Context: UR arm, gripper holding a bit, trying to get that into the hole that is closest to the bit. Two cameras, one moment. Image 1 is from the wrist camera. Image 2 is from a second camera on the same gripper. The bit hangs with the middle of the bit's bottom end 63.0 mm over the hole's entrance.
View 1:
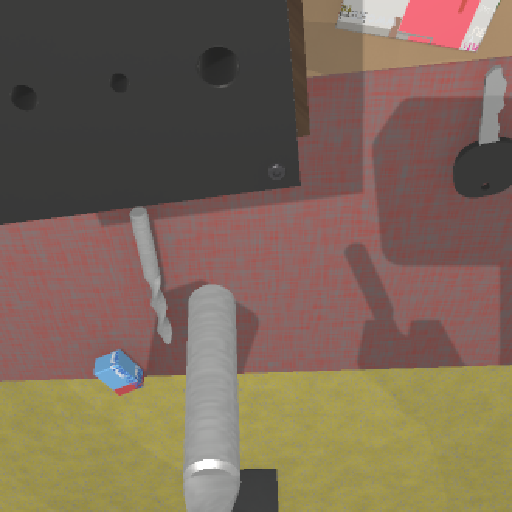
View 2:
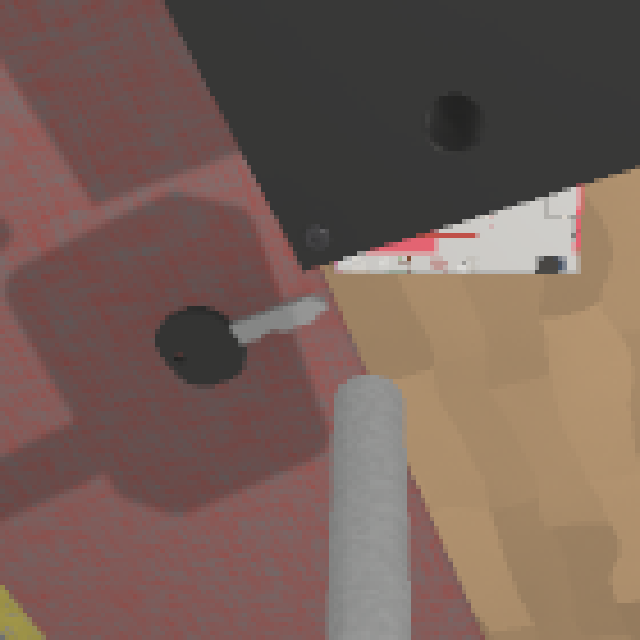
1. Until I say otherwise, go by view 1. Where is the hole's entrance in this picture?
(218, 67)
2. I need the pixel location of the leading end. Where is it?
(211, 300)
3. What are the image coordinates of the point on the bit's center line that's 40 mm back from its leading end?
(211, 484)
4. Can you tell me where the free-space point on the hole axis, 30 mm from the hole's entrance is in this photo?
(217, 158)
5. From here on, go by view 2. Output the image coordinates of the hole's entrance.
(454, 124)
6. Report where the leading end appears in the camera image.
(368, 399)
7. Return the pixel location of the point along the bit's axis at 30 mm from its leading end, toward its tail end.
(369, 594)
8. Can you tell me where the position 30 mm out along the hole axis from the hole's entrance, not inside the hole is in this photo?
(433, 237)
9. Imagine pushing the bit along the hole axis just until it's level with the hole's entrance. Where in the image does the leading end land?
(426, 125)
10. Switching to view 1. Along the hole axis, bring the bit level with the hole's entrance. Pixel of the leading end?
(215, 85)
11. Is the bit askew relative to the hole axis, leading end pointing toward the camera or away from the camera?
away
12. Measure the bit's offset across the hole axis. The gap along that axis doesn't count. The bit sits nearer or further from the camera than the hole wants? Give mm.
Further, 4.1 mm.
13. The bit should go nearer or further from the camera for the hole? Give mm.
Nearer, 4.1 mm.
